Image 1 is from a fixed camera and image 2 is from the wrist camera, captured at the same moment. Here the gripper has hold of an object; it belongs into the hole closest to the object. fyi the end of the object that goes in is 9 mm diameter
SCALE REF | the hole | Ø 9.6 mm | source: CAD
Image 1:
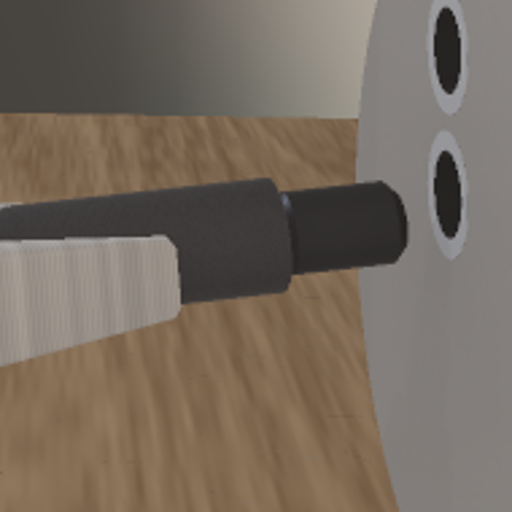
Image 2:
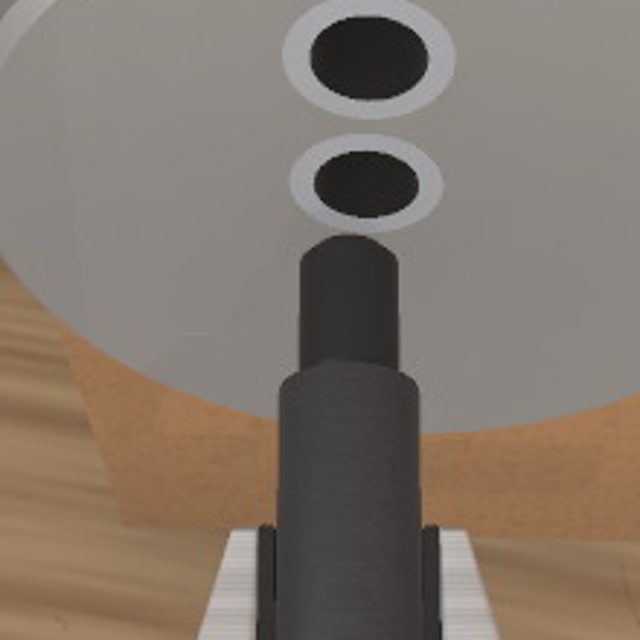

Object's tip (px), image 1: (398, 220)
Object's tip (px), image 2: (349, 252)
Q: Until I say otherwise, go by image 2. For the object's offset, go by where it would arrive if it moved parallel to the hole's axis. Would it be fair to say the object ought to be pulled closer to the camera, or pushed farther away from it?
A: pulled
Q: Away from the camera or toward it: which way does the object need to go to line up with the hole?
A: toward
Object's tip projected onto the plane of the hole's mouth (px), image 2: (350, 206)
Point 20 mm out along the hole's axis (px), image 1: (268, 196)
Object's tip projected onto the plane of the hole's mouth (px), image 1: (443, 220)
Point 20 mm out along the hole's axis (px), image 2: (359, 378)
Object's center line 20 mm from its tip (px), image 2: (349, 456)
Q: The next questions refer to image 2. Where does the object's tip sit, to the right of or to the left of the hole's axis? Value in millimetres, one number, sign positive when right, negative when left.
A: -1
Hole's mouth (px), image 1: (447, 194)
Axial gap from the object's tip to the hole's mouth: 5 mm
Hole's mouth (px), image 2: (366, 185)
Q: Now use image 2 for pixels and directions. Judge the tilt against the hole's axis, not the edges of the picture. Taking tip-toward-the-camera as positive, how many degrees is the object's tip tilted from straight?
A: 5 degrees
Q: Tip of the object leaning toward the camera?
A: Yes
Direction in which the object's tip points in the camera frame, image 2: [0.00, -0.96, 0.28]
